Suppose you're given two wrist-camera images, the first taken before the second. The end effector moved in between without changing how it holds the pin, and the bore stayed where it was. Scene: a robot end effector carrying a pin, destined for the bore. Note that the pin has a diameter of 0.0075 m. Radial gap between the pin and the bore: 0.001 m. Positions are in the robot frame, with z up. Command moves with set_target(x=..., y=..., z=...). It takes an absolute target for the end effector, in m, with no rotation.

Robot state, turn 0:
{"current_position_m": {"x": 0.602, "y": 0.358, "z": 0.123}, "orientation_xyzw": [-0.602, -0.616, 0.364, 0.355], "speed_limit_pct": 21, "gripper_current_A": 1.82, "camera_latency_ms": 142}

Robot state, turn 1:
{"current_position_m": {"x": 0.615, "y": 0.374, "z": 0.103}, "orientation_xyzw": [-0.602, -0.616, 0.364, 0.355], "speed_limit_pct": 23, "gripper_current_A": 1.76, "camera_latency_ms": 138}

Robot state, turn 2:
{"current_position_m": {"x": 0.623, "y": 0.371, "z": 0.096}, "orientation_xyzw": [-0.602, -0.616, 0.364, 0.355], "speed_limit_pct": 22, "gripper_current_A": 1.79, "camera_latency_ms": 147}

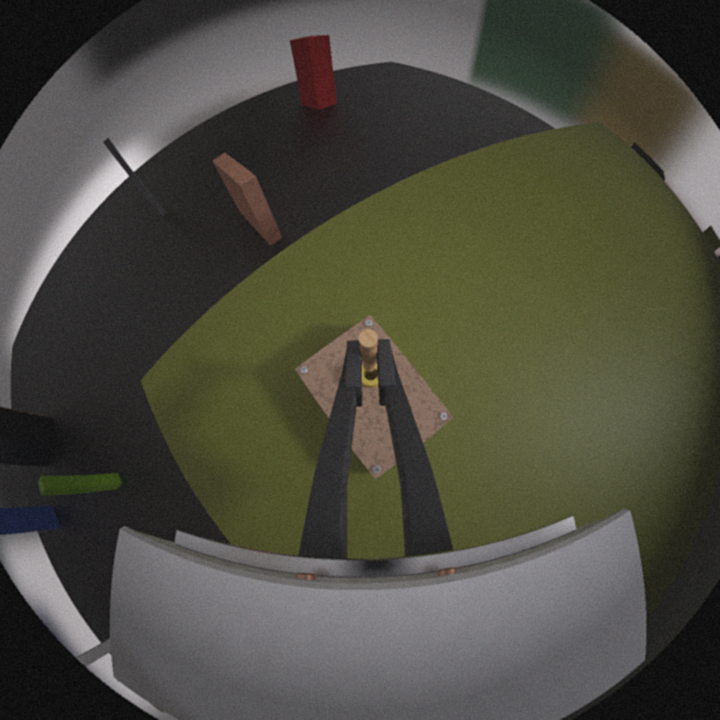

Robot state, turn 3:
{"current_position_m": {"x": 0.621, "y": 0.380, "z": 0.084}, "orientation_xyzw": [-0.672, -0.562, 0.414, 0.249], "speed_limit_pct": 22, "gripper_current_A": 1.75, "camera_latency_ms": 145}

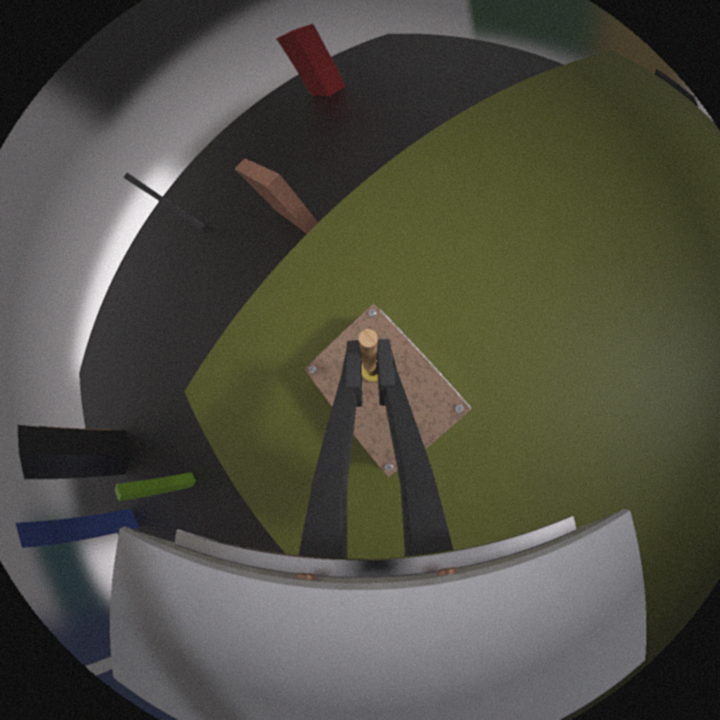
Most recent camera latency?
145 ms

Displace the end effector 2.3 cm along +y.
set_target(x=0.621, y=0.403, z=0.084)
